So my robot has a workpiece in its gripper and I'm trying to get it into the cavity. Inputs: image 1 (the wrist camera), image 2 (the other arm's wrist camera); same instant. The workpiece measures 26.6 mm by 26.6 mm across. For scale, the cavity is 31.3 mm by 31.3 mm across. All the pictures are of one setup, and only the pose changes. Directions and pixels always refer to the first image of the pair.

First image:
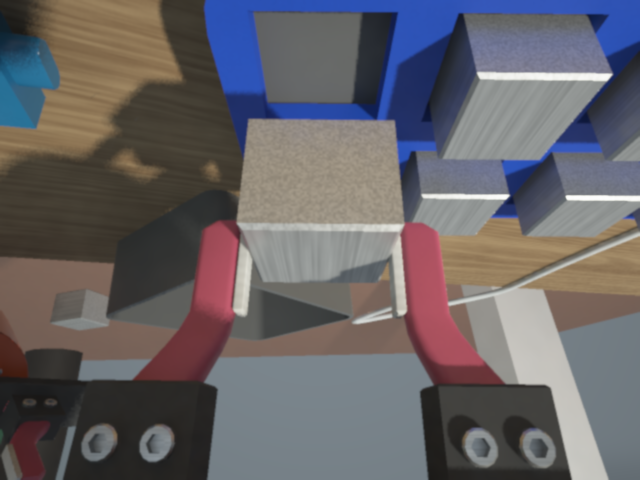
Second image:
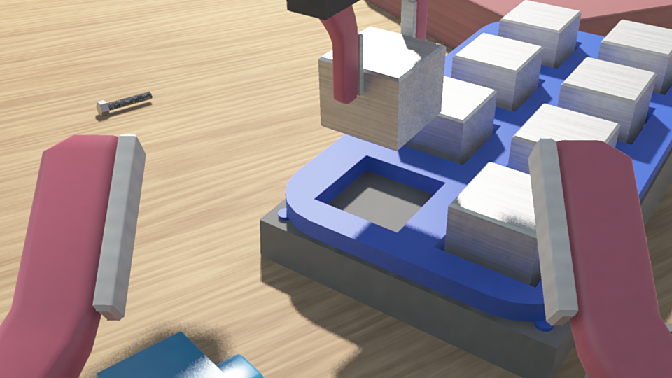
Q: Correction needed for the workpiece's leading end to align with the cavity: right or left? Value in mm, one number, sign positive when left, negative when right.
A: 0

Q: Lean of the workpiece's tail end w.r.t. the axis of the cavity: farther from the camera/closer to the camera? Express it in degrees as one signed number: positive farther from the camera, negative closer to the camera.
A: 0

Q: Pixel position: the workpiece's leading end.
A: [321, 161]

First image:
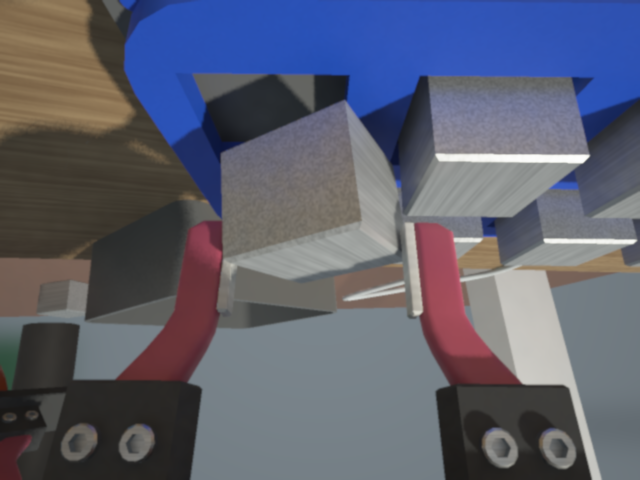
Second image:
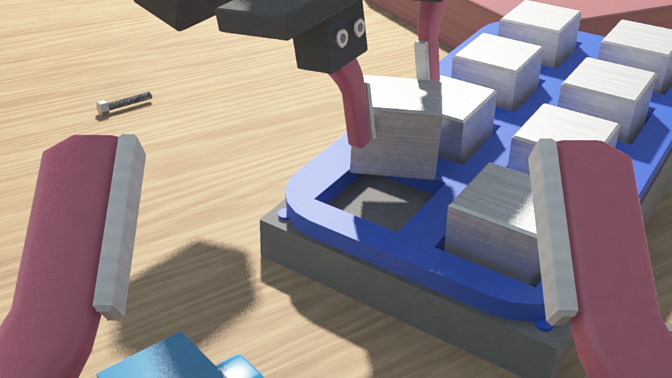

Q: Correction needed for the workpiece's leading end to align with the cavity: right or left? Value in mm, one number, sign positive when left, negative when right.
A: 9

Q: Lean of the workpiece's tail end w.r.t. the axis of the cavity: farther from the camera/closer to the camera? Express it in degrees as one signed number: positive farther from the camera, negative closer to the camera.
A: -1

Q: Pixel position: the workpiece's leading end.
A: [312, 157]

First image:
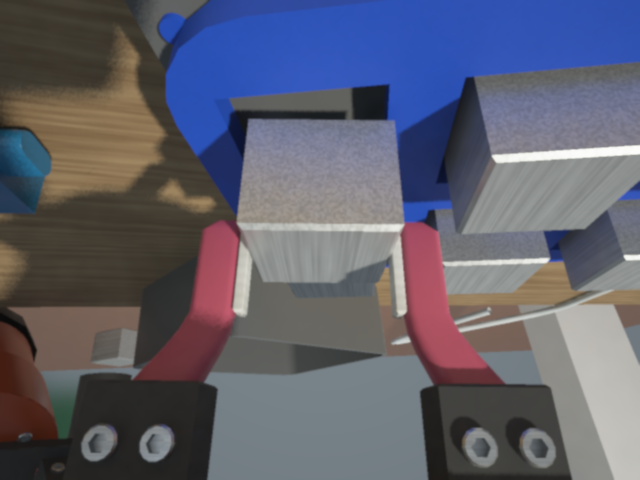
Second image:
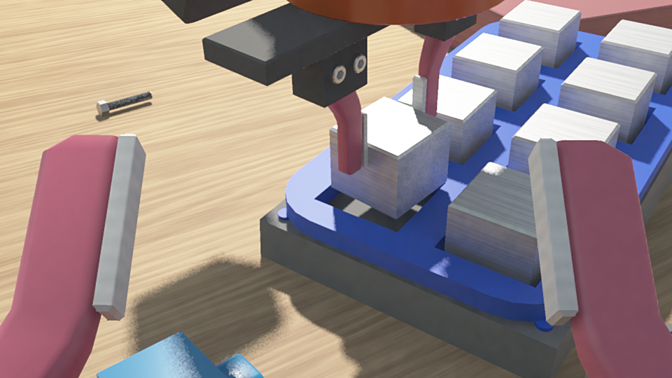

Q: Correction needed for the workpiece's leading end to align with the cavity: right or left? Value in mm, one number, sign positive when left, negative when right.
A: 2

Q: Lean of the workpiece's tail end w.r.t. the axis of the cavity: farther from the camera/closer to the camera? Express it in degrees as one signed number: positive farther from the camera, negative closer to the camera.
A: 0

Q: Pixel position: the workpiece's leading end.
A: [321, 161]

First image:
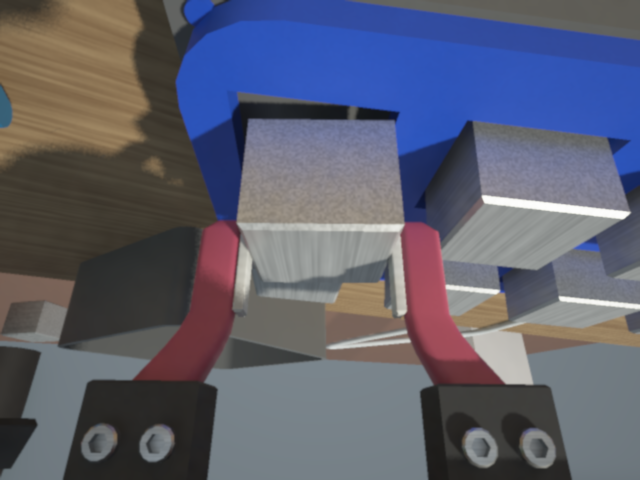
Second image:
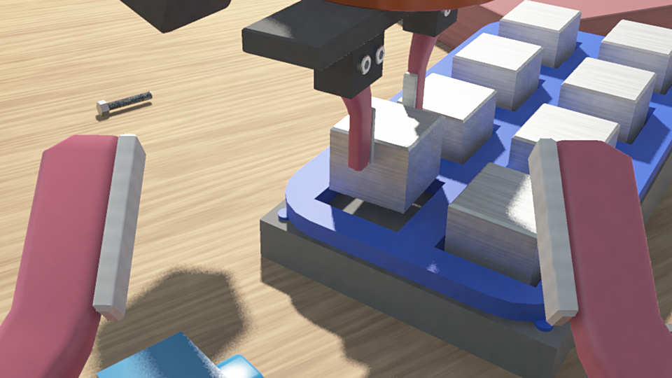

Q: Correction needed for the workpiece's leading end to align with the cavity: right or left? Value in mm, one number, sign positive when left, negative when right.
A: 3

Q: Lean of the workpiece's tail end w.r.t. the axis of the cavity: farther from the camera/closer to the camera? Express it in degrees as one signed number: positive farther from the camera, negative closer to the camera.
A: 0

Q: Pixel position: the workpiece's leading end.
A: [321, 161]
